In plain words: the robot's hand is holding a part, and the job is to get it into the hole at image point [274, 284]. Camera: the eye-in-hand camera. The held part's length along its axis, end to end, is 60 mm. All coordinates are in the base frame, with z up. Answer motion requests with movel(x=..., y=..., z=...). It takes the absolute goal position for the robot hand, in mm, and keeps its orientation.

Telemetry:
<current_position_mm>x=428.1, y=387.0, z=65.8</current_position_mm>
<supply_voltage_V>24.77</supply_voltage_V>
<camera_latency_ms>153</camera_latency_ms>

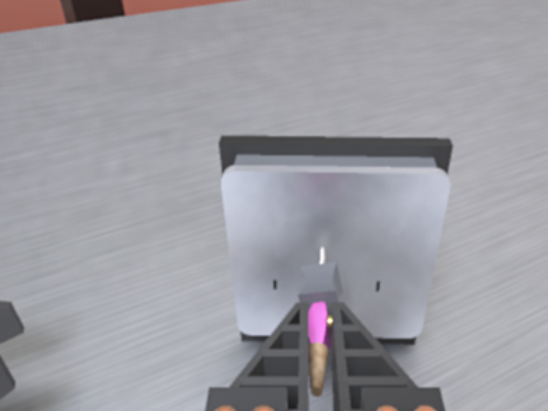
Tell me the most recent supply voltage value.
24.77 V
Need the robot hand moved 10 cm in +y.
movel(x=428.1, y=487.0, z=65.8)
